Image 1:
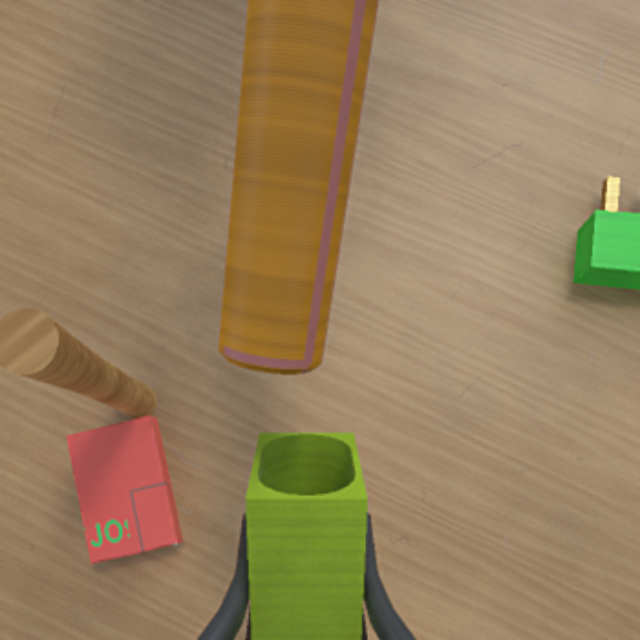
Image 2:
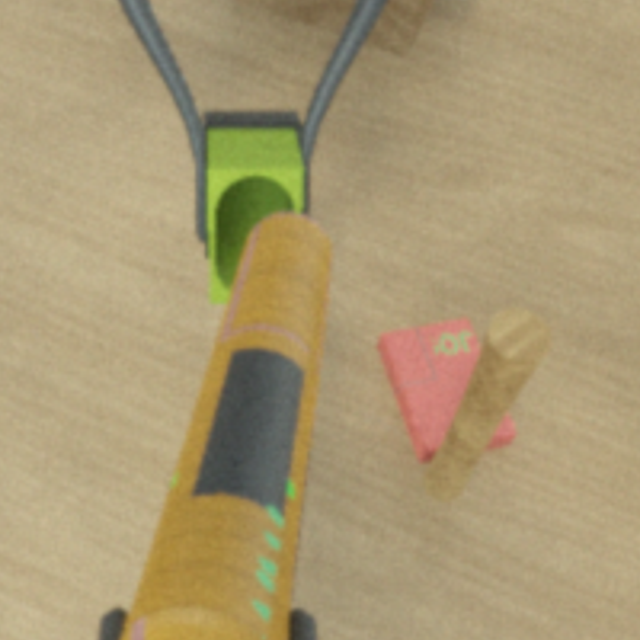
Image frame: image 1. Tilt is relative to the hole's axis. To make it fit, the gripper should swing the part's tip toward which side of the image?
Right
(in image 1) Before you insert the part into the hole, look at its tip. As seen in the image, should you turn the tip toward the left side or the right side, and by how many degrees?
The right side, 8.1 degrees
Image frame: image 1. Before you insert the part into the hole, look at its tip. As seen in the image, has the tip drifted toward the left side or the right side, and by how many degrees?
The left side, 8.1 degrees
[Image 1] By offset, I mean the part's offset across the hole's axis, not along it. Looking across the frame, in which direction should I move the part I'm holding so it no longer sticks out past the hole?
To the right.
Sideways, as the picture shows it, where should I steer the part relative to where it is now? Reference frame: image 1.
Further right
